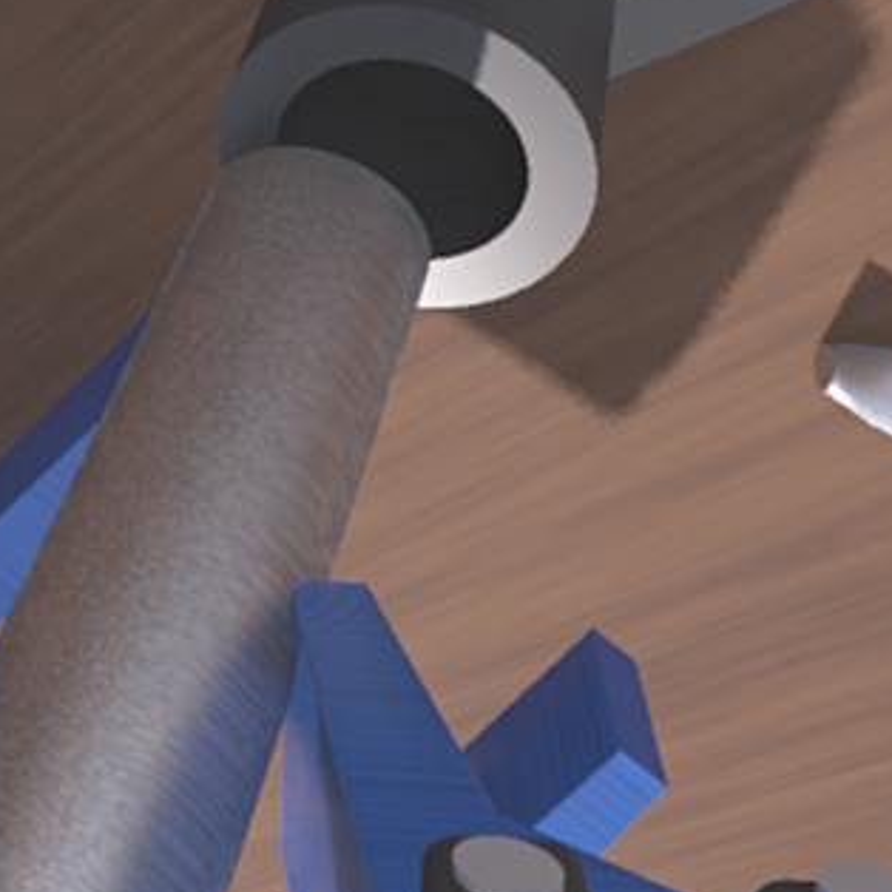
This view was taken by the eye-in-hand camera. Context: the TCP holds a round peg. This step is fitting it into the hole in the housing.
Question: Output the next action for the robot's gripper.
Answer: Swing the round peg's back end 3° right and 6° closer to the camera, pivoting on its tip. Move the round peg 4.7 mm right and 7.5 mm closer to the camera. Then slide it straight in.
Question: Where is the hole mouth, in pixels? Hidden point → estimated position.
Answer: (399, 163)
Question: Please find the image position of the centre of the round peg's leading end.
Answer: (316, 233)
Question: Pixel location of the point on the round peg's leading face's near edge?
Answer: (336, 155)
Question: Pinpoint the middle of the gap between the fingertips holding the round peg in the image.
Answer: (81, 704)
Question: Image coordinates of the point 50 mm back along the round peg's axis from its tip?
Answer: (97, 783)
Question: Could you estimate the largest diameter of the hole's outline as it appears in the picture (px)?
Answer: 258 px
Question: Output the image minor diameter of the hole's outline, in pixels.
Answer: 196 px
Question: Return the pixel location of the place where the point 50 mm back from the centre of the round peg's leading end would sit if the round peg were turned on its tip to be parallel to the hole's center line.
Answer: (153, 756)
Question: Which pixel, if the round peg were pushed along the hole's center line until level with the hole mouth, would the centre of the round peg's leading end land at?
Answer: (322, 214)
